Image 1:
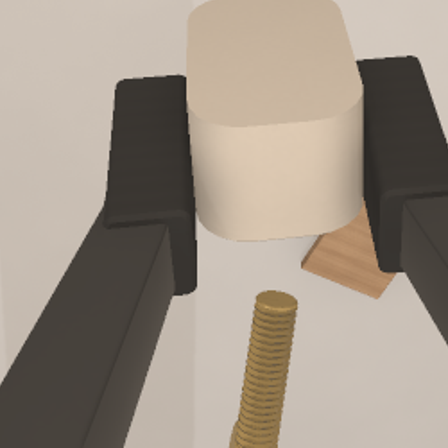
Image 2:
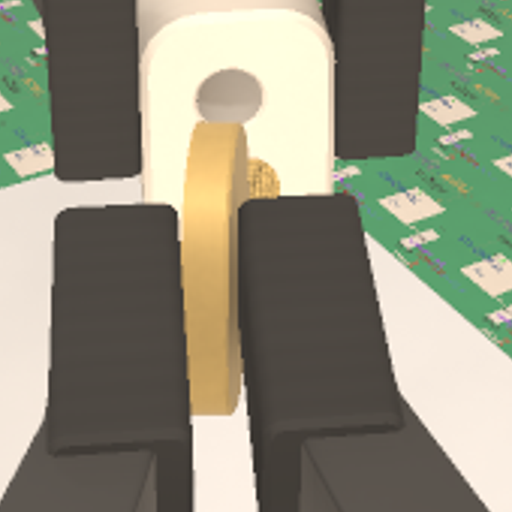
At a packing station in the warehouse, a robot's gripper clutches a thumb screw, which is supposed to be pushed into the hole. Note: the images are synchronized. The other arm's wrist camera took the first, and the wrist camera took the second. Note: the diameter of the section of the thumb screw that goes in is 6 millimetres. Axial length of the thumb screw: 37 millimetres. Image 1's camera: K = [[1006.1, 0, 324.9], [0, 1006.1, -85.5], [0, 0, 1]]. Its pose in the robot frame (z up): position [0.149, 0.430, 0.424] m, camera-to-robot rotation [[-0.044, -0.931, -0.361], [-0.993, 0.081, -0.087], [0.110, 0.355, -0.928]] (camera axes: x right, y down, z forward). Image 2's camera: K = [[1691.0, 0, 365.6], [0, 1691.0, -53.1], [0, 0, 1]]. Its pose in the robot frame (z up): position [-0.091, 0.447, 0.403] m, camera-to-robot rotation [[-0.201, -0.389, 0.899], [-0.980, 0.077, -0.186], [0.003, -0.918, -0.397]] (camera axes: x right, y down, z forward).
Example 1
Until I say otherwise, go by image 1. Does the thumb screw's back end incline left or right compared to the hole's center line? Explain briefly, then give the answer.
Tip at (277, 298)
10 mm back along its center line: (266, 371)
If it were straight, that would be at (279, 354)
The difference has a component of 13.9 px left
At about 7.3 px/mm, that's 13.9 / 7.3 = 1.9 mm
Its back end leans asin(1.9 / 10) = 11° that way, so its tip points right
=> left
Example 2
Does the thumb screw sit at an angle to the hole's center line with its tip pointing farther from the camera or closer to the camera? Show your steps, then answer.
Tip at (277, 298)
10 mm back along its center line: (266, 371)
If it were straight, that would be at (279, 354)
The difference has a component of 19.9 px closer to the camera
At about 5.77 px/mm, that's 19.9 / 5.77 = 3.4 mm
Its back end leans asin(3.4 / 10) = 20° that way, so its tip points farther from the camera
=> farther
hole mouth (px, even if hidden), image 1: (270, 189)
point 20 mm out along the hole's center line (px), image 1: (276, 309)
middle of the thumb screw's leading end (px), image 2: (251, 186)
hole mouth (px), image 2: (230, 100)
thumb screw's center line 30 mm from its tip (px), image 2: (214, 272)
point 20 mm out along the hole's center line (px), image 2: (252, 203)
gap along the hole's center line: 17.7 mm
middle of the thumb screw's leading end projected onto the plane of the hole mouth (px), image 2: (231, 96)
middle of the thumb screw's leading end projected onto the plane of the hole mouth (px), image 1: (271, 192)
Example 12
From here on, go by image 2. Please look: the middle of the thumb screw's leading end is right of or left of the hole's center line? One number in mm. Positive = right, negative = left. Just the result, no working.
0.2
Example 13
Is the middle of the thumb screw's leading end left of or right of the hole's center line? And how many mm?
right, 0.2 mm
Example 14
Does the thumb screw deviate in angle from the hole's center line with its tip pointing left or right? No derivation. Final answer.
right
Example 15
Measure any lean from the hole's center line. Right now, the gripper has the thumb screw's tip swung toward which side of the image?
Right
